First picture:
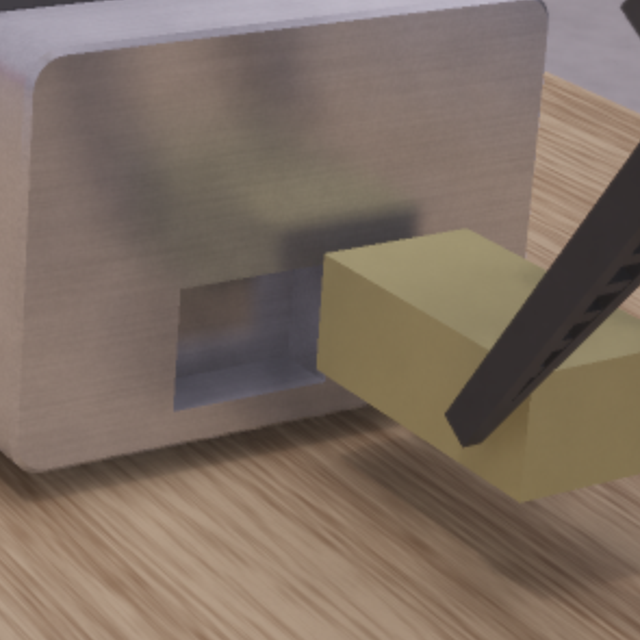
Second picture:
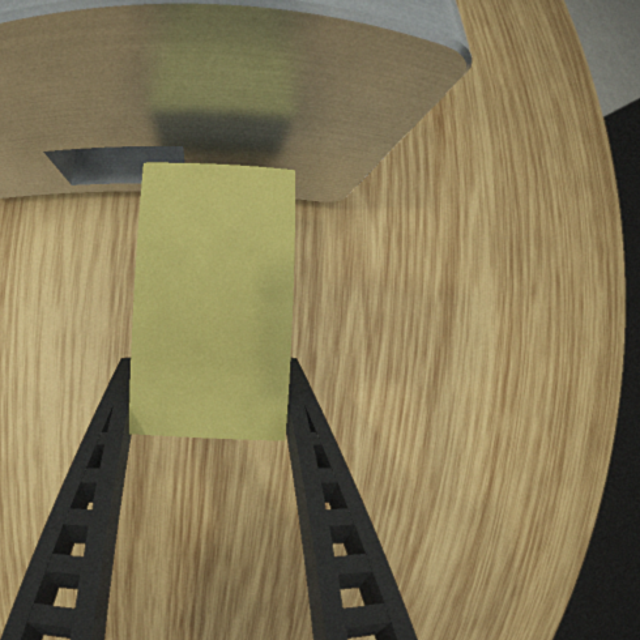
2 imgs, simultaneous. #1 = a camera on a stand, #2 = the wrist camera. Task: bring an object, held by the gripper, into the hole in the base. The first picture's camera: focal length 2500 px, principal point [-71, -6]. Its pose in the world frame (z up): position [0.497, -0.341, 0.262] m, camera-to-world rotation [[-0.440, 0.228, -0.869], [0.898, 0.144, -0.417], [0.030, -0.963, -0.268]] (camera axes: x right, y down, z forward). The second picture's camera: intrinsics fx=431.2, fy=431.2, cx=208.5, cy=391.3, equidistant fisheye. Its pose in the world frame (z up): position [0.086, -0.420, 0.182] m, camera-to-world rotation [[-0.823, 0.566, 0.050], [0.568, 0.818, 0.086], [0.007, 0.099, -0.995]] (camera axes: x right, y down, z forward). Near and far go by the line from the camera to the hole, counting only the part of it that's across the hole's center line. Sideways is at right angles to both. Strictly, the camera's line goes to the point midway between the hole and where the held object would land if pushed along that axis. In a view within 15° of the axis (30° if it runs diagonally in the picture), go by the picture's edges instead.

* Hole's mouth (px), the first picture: [254, 336]
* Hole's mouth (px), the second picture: [120, 166]
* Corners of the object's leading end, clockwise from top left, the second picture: [143, 162], [295, 170], [279, 203], [156, 197]
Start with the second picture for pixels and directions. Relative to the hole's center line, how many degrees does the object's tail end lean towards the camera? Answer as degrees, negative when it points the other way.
0.0
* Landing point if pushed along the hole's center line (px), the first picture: [369, 284]
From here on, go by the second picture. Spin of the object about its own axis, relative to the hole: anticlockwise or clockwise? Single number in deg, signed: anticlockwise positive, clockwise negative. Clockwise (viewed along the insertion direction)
0.4
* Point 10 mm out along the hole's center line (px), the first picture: [284, 356]
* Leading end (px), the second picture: [218, 183]
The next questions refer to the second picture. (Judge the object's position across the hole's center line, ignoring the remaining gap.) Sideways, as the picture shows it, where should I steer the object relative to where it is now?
Further left
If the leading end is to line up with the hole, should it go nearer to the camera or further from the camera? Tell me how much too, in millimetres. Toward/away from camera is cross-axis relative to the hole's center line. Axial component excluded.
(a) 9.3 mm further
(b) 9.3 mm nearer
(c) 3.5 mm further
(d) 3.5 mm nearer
a
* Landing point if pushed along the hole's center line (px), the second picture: [219, 158]
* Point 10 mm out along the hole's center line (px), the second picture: [116, 201]
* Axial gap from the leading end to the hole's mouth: 7.1 mm
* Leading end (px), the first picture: [392, 298]
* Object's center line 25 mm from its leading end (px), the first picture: [475, 347]
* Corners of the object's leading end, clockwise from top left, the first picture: [324, 253], [466, 228], [457, 340], [316, 368]
